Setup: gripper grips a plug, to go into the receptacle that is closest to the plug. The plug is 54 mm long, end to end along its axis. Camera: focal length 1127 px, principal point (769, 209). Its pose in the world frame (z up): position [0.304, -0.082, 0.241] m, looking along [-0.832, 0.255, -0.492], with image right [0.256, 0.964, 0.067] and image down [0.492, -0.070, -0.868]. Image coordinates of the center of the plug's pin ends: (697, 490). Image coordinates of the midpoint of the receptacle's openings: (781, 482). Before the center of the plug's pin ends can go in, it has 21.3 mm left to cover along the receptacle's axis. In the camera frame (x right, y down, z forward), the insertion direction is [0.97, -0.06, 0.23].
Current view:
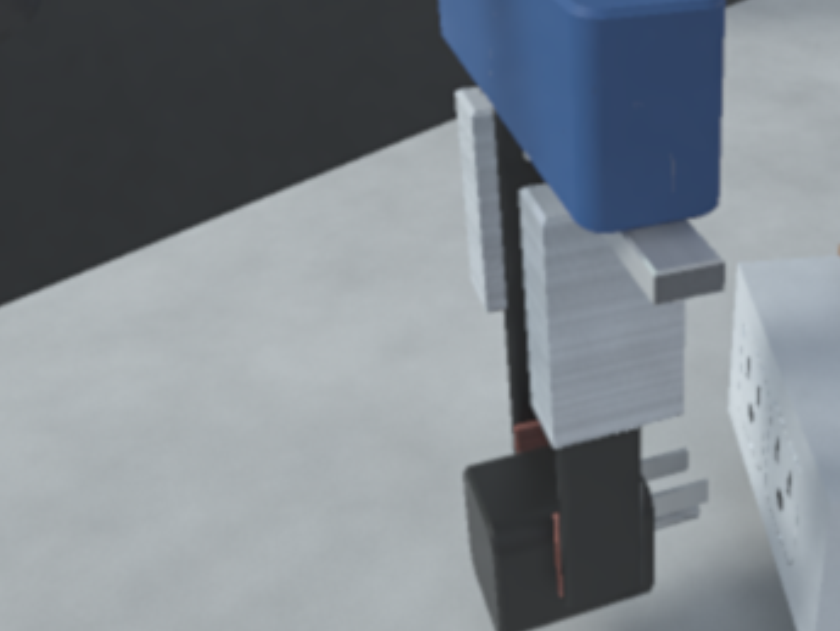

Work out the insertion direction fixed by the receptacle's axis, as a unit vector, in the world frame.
[0.03, 1.00, 0.00]
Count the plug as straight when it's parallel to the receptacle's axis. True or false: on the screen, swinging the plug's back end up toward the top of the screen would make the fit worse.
False
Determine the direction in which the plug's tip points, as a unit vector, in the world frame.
[-0.20, 0.98, 0.00]
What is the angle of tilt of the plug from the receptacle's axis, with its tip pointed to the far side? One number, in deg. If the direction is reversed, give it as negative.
9
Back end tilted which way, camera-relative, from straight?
Toward the camera.
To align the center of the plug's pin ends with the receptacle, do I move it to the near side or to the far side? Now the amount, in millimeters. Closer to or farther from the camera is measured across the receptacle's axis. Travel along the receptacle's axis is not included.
Can't tell exactly from this view: somewhere between 8 mm to the near side and 4 mm to the far side. A closer look or another angle would help.
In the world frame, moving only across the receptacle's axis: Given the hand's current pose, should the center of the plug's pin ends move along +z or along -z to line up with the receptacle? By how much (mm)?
1 mm +z
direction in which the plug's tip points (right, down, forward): [0.90, -0.16, 0.41]
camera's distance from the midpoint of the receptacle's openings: 29.3 cm
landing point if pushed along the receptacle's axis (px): (779, 480)
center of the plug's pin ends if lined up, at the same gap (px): (698, 491)
